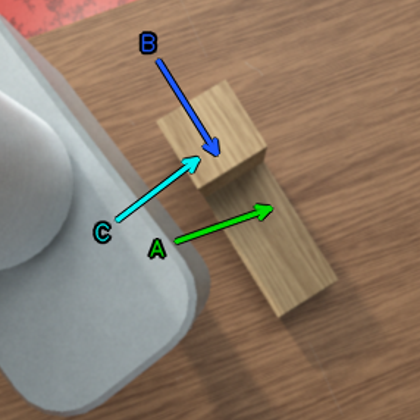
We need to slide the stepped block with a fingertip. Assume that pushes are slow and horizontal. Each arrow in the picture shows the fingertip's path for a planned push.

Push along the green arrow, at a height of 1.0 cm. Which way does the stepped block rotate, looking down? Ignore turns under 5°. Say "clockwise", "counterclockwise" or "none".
counterclockwise
